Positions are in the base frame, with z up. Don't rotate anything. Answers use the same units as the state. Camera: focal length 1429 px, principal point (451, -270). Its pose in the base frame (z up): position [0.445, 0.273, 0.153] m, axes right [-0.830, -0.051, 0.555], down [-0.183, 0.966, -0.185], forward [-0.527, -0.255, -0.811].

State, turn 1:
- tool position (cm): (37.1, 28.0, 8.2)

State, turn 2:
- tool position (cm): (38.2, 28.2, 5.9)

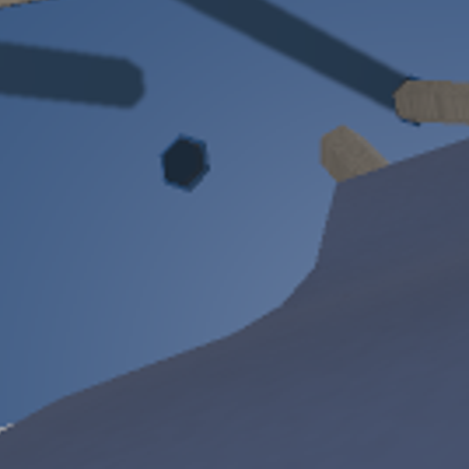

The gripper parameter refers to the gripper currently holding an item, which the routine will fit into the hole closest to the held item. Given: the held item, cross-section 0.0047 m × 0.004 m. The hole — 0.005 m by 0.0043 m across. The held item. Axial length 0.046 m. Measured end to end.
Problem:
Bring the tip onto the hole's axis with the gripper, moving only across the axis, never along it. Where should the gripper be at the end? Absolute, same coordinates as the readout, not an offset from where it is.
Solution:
(38.9, 28.5, 5.9)
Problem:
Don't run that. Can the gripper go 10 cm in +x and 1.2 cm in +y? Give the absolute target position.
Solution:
(48.2, 29.4, 5.9)
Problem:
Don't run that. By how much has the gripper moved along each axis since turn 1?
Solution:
(1.1, 0.2, -2.3)
